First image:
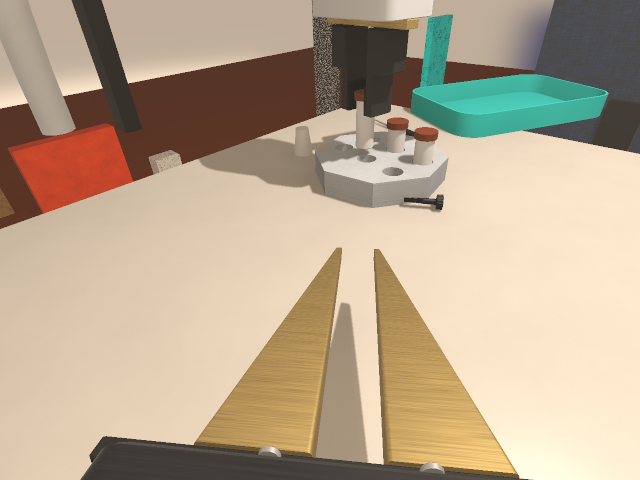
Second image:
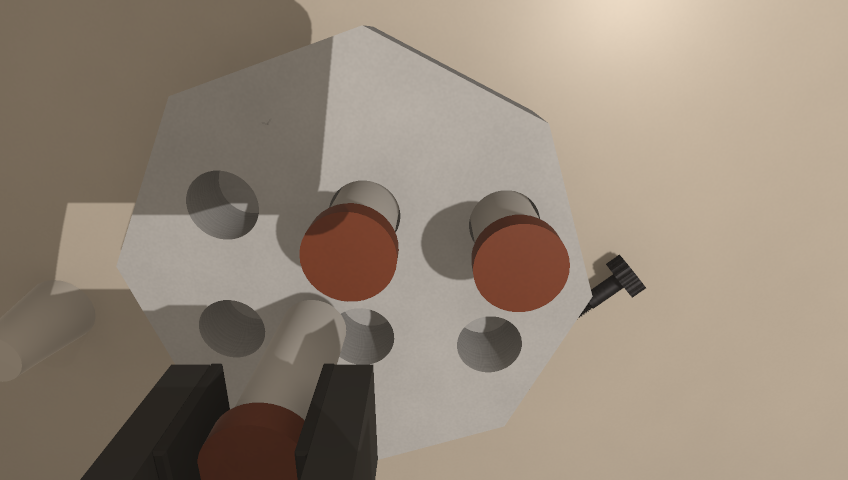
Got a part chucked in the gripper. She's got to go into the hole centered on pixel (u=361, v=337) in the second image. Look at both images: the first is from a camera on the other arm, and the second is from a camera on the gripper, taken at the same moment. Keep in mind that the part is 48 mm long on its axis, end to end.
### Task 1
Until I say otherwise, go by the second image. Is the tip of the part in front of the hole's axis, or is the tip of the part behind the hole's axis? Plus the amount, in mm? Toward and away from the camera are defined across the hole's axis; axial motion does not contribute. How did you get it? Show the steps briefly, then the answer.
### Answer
The second image: leading end at (315, 326), hole at (361, 337)
The first image: leading end at (364, 146), hole at (366, 158)
Let g be the gap along the axis, d the offset away from the second image's camera, and s the offset to the right in the second image
s ≈ -12.2 mm
In the second image it looks -0.2 mm out along the axis: 0.53 g + 0.84 d + 0.07 s = -0.2
In the first image it looks 10.5 mm out along the axis: 0.92 g - 0.17 d - 0.35 s = 10.5
Solving: g = 6.2 mm, d = -3.1 mm
Answer: in front, 3.1 mm
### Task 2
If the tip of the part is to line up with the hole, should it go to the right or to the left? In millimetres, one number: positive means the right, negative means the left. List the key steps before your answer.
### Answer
Leading end at (315, 326), hole at (361, 337)
Gap along the axis ≈ 6.1 mm
Pushed straight in, it lands at (319, 314)
Its miss has a component of 46.6 px to the left
Scale that way ≈ 3.82 px/mm
Offset = 46.6 / 3.82 = 12.2 mm
Answer: 12.2
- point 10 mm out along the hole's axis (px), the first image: (367, 147)
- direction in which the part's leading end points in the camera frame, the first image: [0.04, 0.82, 0.57]
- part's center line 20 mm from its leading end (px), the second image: (295, 373)
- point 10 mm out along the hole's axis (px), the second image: (356, 358)
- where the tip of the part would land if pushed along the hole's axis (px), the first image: (364, 153)
